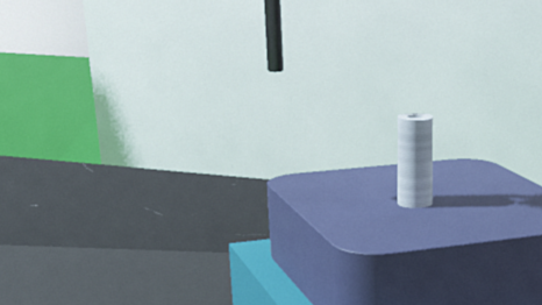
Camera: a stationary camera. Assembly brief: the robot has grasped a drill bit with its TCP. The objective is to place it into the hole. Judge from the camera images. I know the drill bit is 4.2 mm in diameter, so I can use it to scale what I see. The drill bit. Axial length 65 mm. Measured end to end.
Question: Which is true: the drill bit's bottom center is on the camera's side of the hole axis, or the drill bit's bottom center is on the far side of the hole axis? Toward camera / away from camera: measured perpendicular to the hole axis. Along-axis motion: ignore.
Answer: Far side
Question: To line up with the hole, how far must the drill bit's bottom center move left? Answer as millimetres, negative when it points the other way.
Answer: -34.6
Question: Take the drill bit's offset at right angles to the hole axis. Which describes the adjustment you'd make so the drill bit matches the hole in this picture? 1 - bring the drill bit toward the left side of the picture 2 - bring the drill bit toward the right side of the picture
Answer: 2
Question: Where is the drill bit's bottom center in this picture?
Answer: (275, 71)
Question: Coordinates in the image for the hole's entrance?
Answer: (415, 116)
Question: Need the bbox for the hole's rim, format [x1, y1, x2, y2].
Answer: [406, 114, 424, 118]
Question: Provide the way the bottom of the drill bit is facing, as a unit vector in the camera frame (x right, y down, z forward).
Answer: [-0.01, 0.92, 0.38]
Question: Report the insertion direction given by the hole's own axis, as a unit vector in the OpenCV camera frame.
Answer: [-0.01, 0.92, 0.38]
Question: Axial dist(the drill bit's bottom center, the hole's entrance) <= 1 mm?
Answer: No
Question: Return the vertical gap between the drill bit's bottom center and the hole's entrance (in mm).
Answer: 10.6 mm
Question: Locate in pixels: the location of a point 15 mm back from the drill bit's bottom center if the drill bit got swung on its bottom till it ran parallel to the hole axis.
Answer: (272, 8)
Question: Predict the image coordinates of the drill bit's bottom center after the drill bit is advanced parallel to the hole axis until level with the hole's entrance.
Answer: (277, 114)
